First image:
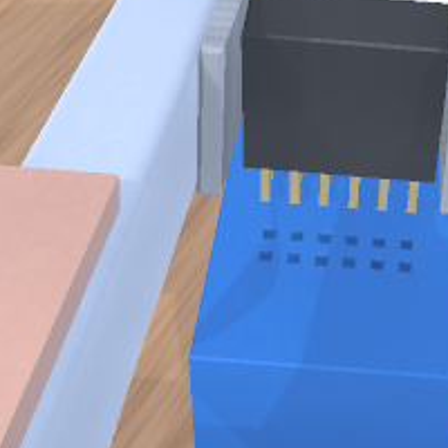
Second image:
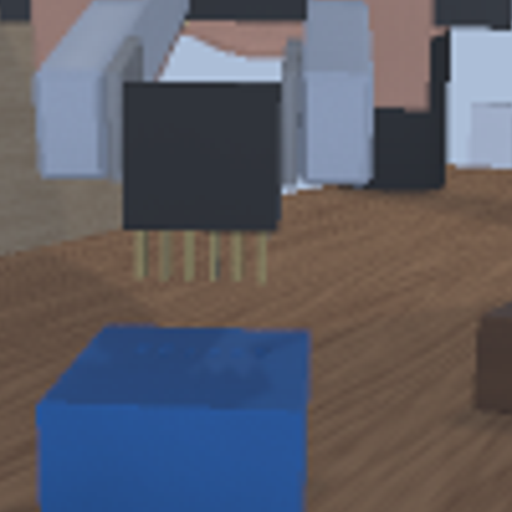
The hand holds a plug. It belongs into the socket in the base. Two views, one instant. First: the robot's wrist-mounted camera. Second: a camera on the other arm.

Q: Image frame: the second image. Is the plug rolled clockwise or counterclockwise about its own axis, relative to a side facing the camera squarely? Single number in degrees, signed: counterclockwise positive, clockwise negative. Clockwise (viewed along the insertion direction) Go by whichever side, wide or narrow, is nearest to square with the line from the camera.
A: -6
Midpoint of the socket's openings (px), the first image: [336, 249]
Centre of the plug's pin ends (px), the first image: [339, 192]
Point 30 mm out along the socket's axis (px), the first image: [346, 78]
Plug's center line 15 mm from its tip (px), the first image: [344, 105]
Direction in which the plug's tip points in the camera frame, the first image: [-0.08, 0.78, 0.63]
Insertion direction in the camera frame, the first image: [-0.08, 0.78, 0.63]
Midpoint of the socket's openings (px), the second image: [201, 351]
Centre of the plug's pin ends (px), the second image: [201, 278]
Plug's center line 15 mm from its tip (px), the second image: [202, 175]
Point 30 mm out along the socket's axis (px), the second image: [203, 146]
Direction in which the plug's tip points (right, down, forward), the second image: [-0.02, 0.97, 0.24]
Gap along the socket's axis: 10.8 mm
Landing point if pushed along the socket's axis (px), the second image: [201, 351]
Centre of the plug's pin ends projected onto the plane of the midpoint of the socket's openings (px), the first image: [336, 249]
